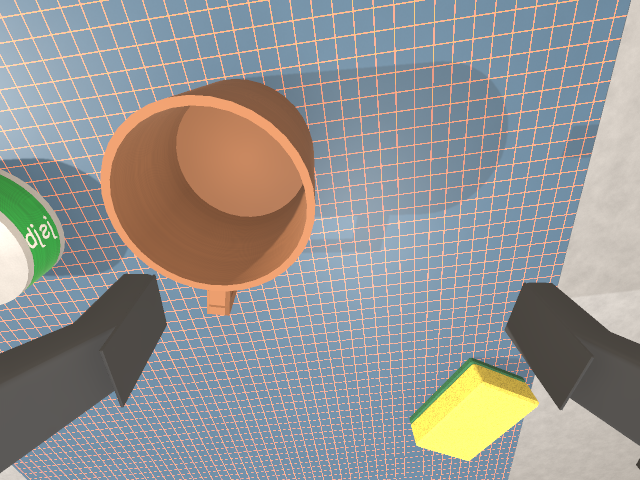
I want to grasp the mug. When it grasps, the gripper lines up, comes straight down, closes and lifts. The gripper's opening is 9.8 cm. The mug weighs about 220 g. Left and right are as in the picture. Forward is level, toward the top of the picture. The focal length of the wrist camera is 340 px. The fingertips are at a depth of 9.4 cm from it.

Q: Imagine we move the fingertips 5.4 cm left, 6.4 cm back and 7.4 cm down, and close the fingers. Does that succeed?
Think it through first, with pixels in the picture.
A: Open fingertips: (141, 306) and (318, 309)
Their height above the table: 6.3 cm
Way in: clear.
The fingers overlap it by 0.5 cm from their tips.
Width at the pads: 1.2 cm
Once gripped, the pads press on it head-on.
Weight: about 220 g
Center of mass: (233, 182), 5.9 cm horizontally from the middle of where it's gripped
The pads can hold that.
Answer: Yes.
